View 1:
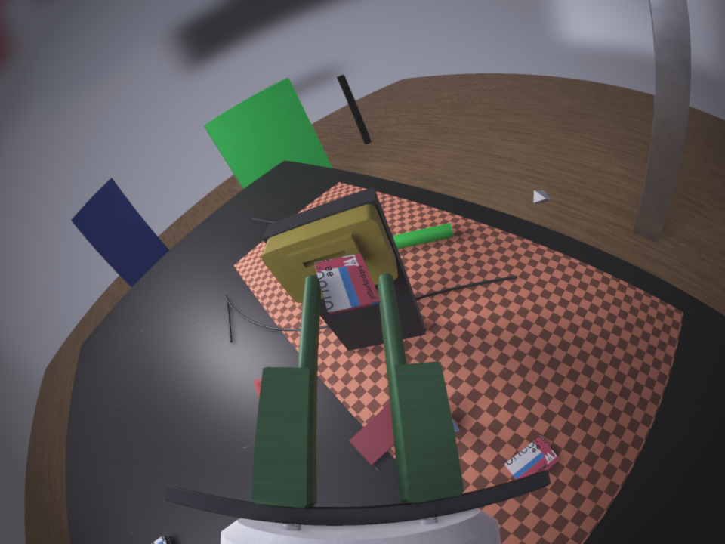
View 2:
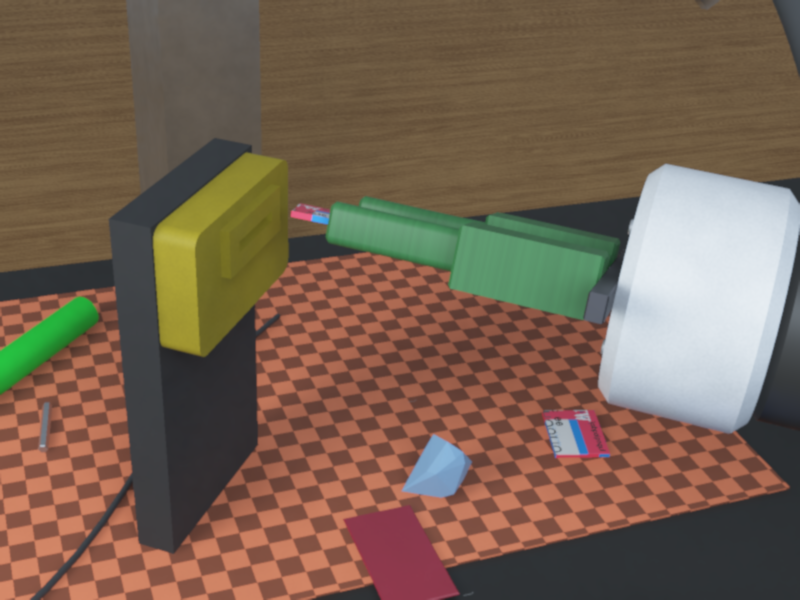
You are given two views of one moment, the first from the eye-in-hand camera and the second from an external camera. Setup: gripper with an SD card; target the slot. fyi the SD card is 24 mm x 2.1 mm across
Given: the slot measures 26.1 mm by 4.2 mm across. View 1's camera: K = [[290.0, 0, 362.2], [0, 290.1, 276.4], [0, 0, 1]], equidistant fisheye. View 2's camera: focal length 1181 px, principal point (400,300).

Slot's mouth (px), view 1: (324,259)
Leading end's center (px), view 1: (337,259)
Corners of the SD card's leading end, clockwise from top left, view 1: (314,262), (360,253), (360,256), (314,265)
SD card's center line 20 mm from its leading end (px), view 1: (347,287)
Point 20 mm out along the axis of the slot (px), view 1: (321,285)
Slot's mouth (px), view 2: (256,231)
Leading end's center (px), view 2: (295,209)
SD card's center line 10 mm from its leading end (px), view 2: (322,215)
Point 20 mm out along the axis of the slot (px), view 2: (308,242)
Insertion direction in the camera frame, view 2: [-0.94, -0.21, 0.27]
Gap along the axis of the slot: 9.9 mm
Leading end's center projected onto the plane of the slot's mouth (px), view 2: (269,204)
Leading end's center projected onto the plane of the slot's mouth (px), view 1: (338,246)
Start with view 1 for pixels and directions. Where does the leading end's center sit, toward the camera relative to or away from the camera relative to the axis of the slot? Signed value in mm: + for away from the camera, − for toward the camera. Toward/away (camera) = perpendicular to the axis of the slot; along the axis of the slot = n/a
-10.2
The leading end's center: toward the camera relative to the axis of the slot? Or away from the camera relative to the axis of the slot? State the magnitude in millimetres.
10.2 mm toward
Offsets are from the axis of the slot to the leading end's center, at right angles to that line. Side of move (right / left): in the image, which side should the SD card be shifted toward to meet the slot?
Left
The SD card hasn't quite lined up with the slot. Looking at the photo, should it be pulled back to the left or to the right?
It should be pulled back to the left.
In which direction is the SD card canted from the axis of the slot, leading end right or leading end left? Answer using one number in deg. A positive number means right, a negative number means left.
-16
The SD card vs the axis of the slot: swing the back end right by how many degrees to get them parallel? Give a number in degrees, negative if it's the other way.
-16
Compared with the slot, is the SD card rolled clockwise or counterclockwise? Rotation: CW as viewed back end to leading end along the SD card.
Clockwise
